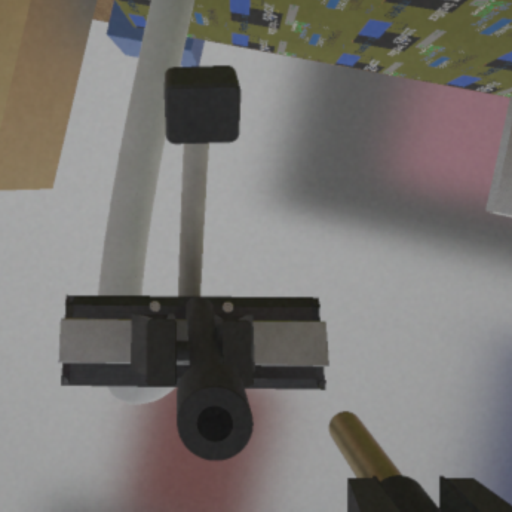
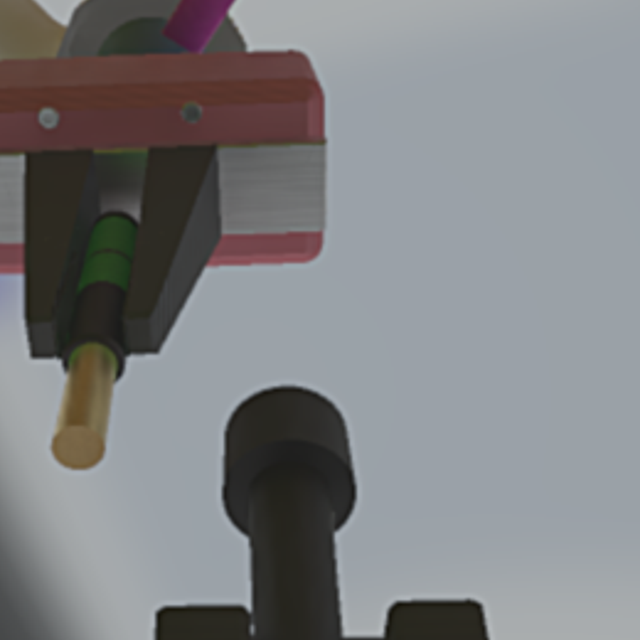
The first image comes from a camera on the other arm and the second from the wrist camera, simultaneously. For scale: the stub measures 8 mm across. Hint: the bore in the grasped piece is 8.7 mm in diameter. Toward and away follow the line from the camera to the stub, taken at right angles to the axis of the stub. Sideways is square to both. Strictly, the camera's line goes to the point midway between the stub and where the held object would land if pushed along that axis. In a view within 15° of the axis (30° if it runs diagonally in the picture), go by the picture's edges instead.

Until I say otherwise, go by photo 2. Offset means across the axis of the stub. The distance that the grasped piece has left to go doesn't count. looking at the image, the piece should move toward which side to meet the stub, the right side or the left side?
the left side
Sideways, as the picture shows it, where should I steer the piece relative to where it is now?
Further left
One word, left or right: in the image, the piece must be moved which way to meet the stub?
left
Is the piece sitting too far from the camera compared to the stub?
No
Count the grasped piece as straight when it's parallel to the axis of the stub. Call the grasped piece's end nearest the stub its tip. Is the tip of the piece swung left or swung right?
It's swung right.
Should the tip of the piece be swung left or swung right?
It should be swung left.
